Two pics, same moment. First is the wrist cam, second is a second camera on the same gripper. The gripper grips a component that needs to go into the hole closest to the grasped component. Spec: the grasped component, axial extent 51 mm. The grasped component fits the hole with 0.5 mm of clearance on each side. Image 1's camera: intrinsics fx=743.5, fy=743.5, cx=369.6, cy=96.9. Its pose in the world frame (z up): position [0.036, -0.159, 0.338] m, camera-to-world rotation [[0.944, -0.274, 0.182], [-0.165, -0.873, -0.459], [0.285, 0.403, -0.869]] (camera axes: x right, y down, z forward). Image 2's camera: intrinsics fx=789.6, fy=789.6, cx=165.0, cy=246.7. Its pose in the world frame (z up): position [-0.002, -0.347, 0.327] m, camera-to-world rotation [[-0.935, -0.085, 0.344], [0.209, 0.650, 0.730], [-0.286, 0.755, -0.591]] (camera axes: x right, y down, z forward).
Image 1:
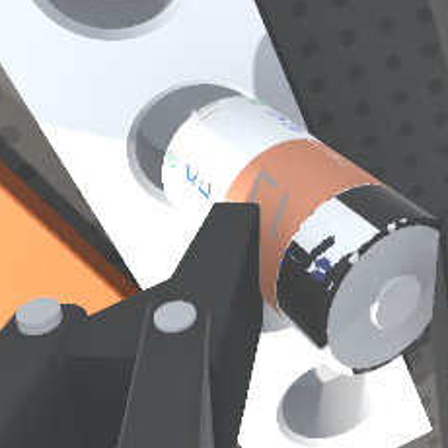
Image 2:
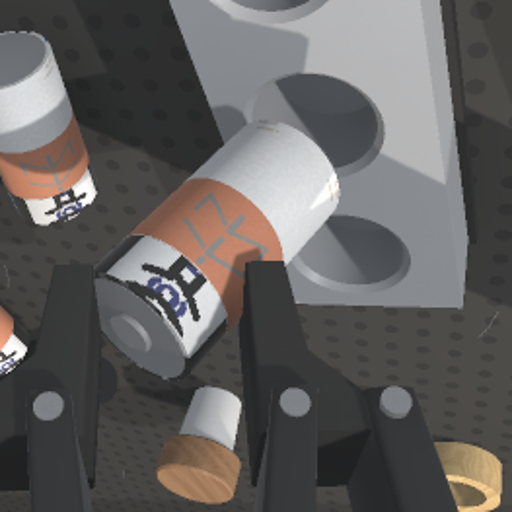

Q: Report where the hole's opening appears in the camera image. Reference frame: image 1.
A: [204, 147]

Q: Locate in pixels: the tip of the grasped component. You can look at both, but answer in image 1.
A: [225, 159]

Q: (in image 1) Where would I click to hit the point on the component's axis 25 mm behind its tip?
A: [297, 218]

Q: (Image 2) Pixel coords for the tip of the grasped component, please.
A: [286, 171]

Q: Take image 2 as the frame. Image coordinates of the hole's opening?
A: [312, 129]

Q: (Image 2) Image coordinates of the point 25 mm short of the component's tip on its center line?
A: [215, 244]

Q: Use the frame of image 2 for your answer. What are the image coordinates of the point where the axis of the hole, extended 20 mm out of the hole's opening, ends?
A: [294, 196]

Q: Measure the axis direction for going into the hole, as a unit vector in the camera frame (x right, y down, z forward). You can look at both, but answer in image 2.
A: [0.29, -0.75, 0.59]

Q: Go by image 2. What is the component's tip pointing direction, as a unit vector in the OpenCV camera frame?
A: [0.62, -0.61, 0.48]

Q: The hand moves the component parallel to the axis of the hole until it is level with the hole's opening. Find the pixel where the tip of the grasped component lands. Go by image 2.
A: [295, 136]

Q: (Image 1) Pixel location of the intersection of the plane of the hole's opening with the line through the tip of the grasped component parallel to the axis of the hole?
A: [219, 133]

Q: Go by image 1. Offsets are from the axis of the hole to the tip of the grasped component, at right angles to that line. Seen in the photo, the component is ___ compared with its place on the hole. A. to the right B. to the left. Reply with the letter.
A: A

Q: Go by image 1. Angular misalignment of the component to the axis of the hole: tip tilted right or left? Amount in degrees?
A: Left, 22 degrees

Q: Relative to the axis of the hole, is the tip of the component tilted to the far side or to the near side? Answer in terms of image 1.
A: Near side

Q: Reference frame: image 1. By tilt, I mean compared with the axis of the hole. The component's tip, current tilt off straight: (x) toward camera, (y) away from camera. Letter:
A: x

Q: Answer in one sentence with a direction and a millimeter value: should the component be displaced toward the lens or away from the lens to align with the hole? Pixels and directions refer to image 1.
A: It should be displaced 2.5 mm away from the lens.

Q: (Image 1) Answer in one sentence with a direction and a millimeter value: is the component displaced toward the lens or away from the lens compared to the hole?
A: It is displaced 2.5 mm toward the lens.

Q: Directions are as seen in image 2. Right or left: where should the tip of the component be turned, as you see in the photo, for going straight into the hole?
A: left
